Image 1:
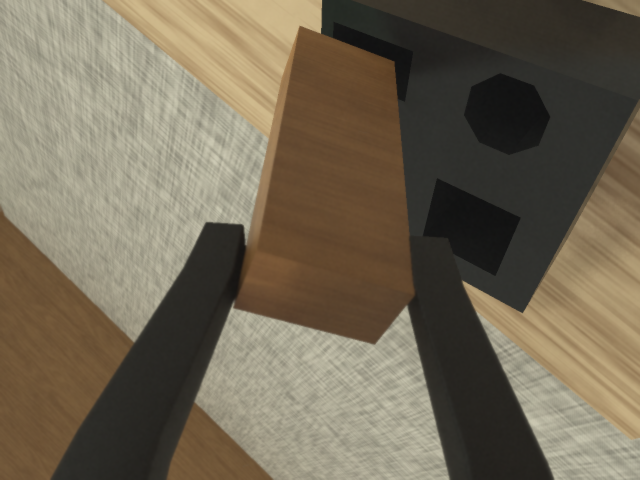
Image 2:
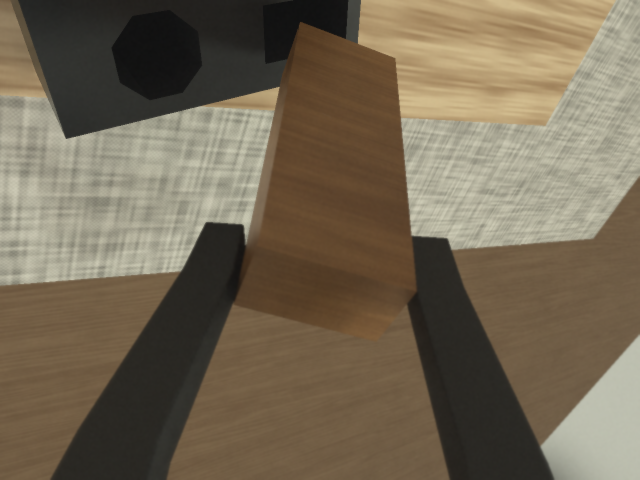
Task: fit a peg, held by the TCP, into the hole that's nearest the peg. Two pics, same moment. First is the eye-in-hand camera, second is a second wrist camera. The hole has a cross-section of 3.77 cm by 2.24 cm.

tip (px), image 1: [336, 69]
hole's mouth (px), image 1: [369, 62]
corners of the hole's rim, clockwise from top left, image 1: [333, 21], [413, 51], [405, 101], [331, 71]
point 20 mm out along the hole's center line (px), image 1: [341, 82]
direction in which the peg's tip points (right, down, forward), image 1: [0.06, -0.71, 0.70]
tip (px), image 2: [337, 66]
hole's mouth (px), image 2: [307, 27]
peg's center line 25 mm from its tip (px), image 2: [335, 101]
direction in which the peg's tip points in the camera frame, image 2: [0.06, -0.71, 0.70]
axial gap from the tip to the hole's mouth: 22.9 mm
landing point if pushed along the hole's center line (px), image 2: [307, 44]
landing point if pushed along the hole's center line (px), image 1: [370, 46]
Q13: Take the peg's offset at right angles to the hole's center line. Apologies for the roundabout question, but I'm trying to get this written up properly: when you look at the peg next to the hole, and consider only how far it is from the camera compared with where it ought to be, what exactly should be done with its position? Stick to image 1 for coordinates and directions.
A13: Move it farther from the camera
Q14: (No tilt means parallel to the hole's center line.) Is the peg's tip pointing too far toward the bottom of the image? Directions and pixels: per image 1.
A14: No
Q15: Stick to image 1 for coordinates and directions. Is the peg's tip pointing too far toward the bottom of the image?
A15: No
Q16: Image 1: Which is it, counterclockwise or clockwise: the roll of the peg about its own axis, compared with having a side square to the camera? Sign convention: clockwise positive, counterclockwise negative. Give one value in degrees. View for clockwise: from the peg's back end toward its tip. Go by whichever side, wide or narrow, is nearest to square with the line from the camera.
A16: 18
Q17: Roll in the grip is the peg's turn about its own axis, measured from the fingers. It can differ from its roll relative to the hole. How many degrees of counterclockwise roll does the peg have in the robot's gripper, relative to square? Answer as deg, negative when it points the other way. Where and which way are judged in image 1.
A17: -18
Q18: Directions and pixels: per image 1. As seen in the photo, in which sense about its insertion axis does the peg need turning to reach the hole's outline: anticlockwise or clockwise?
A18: anticlockwise
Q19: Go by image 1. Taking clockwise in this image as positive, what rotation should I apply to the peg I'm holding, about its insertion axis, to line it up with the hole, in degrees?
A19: -18°
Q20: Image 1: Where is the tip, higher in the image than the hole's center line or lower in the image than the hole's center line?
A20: higher
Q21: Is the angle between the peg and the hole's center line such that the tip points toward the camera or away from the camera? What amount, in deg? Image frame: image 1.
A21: away, 26°
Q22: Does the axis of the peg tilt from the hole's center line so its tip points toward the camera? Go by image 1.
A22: no
